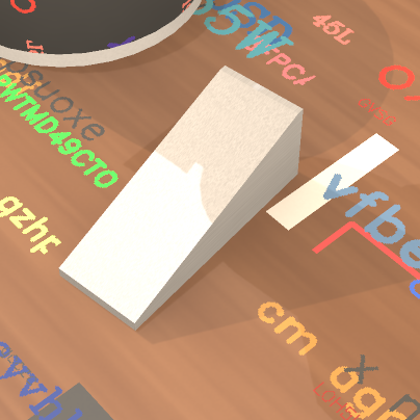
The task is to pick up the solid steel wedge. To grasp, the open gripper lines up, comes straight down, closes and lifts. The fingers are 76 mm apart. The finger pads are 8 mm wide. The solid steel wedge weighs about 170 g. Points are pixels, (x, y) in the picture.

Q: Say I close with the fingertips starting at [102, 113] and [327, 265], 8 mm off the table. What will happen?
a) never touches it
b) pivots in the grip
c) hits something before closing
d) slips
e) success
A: e
